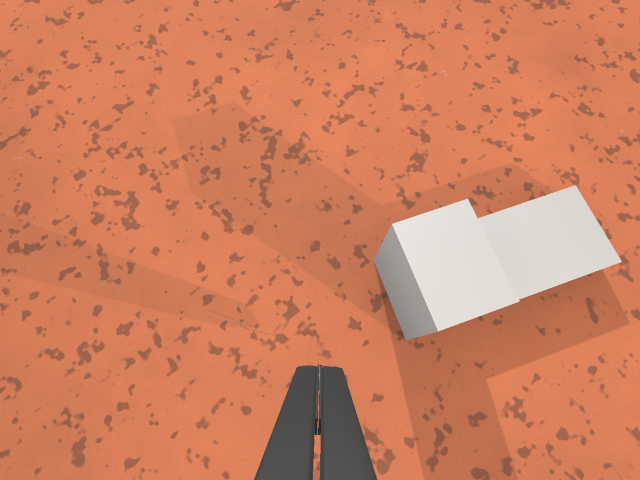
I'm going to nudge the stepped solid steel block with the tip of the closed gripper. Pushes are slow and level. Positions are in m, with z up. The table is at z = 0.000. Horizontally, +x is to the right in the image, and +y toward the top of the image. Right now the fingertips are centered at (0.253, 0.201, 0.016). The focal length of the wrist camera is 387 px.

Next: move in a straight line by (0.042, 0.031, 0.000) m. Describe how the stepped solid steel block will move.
It slides along with almost no turn.

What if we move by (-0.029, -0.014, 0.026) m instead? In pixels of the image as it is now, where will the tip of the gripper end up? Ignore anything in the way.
(212, 429)
